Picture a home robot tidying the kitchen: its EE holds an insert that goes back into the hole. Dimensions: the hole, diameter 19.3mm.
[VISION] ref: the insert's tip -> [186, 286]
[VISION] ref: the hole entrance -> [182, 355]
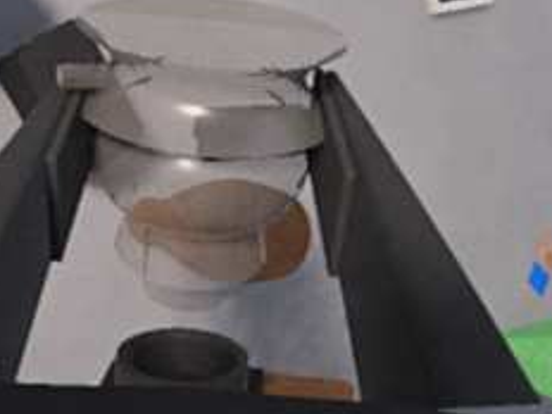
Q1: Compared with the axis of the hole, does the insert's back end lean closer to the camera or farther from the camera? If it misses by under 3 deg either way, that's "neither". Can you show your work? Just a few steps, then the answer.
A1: If it were straight, the insert would be seen about 68° from end-on
It's seen about 55° from end-on
Its back end leans 68 - 55 = 13° closer to the camera, so its tip points farther from the camera
Answer: Closer
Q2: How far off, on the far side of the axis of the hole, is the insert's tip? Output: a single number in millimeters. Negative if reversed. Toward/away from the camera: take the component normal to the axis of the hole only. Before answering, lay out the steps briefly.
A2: Tip at [186, 286], hole at [182, 355]
Gap along the axis ≈ 11.5 mm
Pushed straight in, it lands at [183, 340]
Its miss has a component of 14.9 px farther from the camera
Scale that way ≈ 2.28 px/mm
Offset = 14.9 / 2.28 = 6.5 mm
Answer: +6.5
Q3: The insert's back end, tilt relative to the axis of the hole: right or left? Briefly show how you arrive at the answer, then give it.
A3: Tip at [186, 286]
50 mm back along its center line: [212, 32]
If it were straight, that would be at [198, 21]
The difference has a component of 13.9 px right
At about 5.85 px/mm, that's 13.9 / 5.85 = 2.4 mm
Its back end leans asin(2.4 / 50) = 3° that way, so its tip points left
Answer: Right
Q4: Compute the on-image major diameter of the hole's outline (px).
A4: 103
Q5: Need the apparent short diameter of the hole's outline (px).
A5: 46
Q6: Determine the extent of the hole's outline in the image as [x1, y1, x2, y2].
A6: [131, 333, 234, 379]
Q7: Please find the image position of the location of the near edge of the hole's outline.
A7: [181, 379]
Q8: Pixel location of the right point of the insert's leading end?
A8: [228, 289]
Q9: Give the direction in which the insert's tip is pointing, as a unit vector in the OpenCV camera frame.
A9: [-0.08, 0.93, 0.36]
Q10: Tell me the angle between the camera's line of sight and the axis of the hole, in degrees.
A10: 63
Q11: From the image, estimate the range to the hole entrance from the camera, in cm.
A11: 14.5 cm
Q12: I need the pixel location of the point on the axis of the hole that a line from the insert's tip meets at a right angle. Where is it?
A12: [185, 299]
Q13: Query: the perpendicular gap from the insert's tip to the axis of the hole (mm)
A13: 6.5
